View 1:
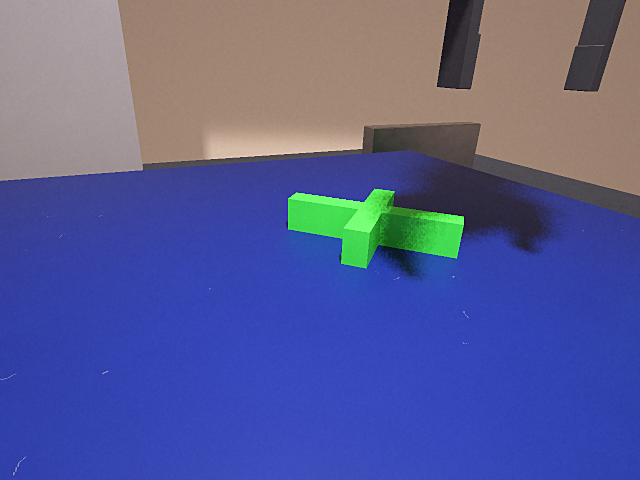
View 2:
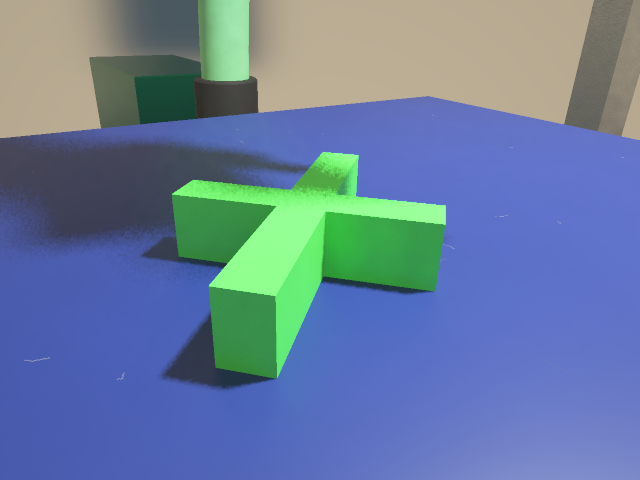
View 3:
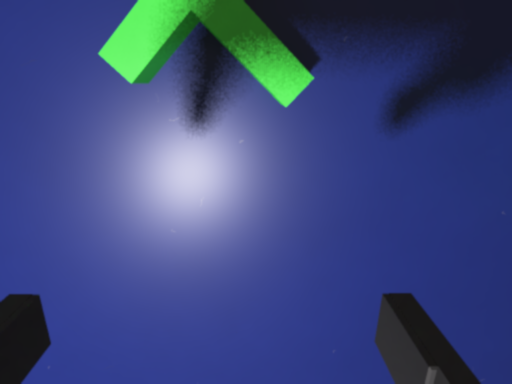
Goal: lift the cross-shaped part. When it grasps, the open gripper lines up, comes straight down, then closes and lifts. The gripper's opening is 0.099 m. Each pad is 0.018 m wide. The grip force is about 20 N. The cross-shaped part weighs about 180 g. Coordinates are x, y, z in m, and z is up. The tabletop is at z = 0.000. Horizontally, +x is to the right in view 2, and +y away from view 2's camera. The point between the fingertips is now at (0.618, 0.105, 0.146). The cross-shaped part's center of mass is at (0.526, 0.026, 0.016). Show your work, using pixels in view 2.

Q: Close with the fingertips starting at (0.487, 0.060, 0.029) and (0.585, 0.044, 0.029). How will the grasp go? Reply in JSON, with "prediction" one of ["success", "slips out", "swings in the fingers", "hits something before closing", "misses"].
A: Open fingertips: (234, 182) and (424, 197)
Their height above the table: 0.029 m
Way in: clear.
The fingers overlap it by 0.004 m from their tips.
Width at the pads: 0.023 m
Once gripped, the pads press on it head-on.
Weight: about 180 g
Center of mass: (306, 232), 0.027 m horizontally from the middle of where it's gripped
The pads can hold that.
Answer: {"prediction": "success"}
